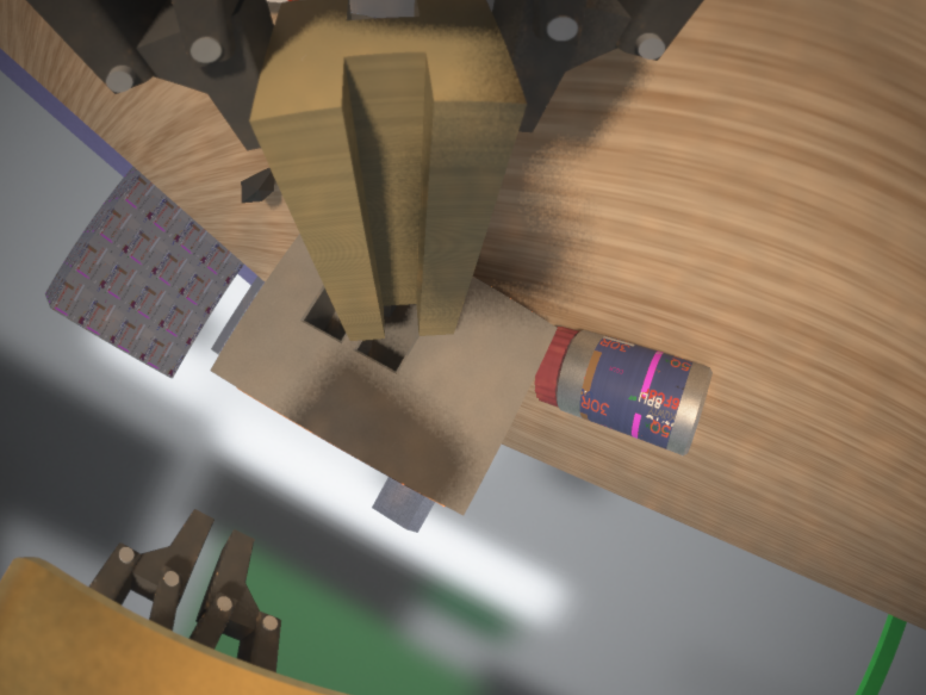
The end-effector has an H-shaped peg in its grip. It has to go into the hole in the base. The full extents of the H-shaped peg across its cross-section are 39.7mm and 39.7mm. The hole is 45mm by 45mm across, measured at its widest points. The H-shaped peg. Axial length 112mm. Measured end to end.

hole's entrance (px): [376, 300]
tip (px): [398, 289]
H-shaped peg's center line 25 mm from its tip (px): [397, 260]
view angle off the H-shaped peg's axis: 24 deg
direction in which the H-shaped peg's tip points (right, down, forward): [-0.02, 0.13, 0.99]
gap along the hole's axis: 0.0138 m
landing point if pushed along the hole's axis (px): [396, 302]
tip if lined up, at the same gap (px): [377, 288]
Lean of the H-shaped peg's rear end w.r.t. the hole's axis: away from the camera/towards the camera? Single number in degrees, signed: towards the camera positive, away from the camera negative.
-1
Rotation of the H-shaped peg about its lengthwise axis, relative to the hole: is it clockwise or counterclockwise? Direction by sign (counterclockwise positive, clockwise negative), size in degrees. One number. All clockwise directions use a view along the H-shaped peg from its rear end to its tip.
33
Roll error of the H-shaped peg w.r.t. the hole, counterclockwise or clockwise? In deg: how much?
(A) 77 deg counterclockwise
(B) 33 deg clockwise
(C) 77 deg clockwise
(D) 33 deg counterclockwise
D
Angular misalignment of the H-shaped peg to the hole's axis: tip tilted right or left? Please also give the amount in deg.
right, 6 deg
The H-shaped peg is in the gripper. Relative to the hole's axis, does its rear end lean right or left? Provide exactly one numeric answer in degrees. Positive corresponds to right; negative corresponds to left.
-6
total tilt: 6 deg
